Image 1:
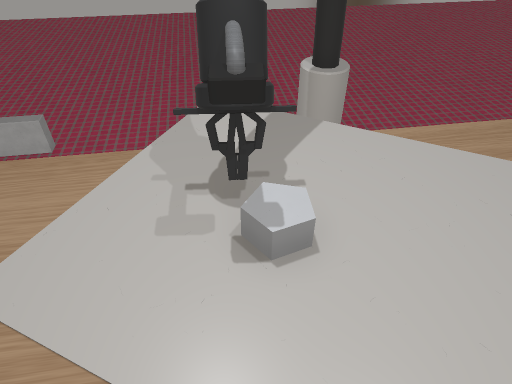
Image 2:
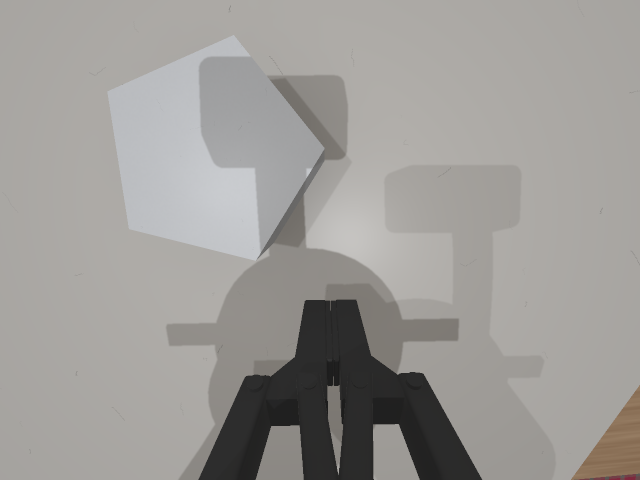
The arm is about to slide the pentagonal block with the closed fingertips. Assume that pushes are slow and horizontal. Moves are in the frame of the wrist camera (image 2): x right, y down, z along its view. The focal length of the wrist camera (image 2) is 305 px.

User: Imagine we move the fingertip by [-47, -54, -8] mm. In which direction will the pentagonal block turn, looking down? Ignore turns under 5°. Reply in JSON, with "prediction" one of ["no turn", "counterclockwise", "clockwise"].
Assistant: {"prediction": "clockwise"}

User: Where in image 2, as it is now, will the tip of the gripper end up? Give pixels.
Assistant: [205, 170]

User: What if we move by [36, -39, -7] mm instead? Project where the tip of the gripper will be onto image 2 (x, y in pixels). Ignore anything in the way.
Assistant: [427, 211]
